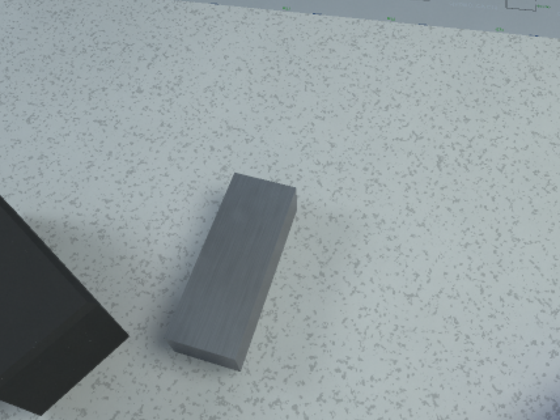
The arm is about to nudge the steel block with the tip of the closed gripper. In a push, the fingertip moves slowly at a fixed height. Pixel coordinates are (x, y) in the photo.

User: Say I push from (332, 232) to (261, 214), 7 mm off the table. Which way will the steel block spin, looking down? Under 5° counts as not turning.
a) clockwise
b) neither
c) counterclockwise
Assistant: c
